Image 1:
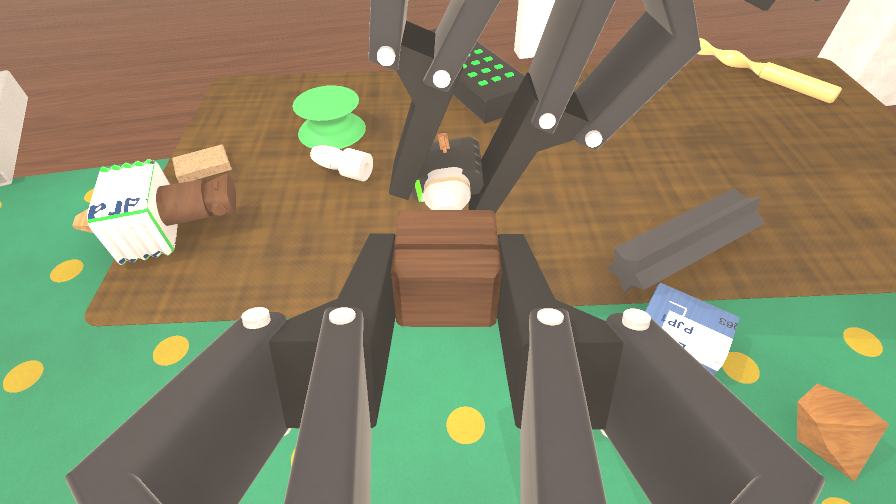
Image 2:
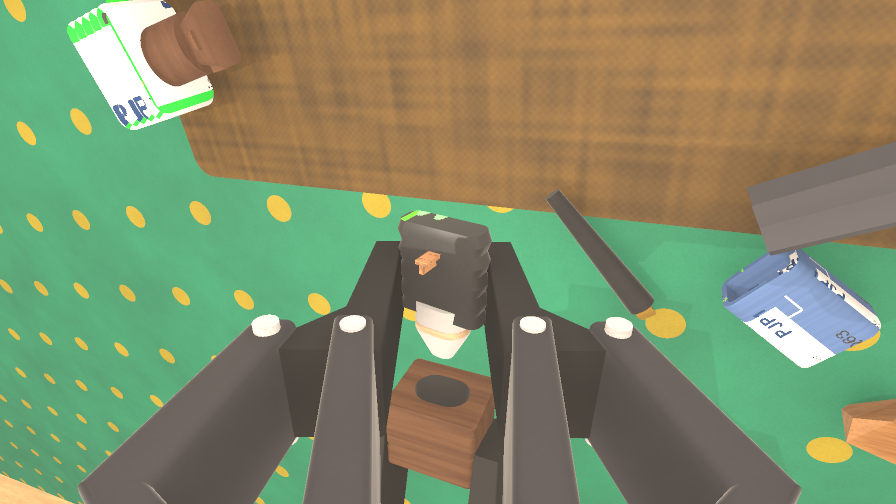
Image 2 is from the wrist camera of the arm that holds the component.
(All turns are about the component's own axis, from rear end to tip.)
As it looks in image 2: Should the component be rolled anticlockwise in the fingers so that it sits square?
Yes
